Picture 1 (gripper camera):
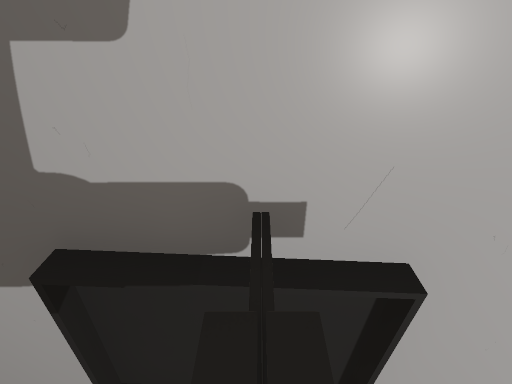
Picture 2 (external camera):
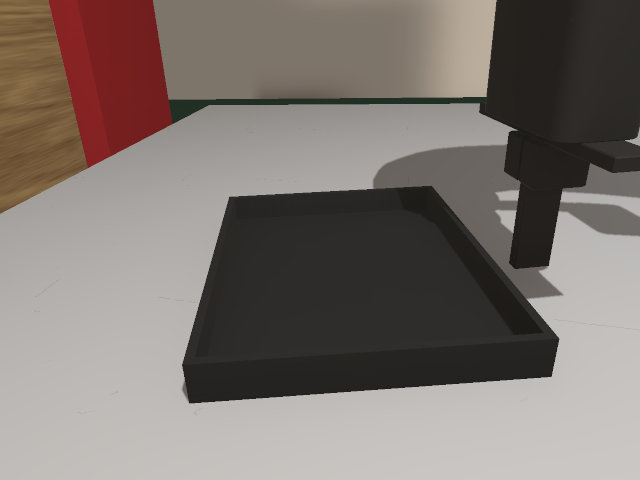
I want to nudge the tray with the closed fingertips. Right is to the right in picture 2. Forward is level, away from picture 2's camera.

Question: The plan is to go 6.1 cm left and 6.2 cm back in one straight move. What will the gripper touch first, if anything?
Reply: The tray
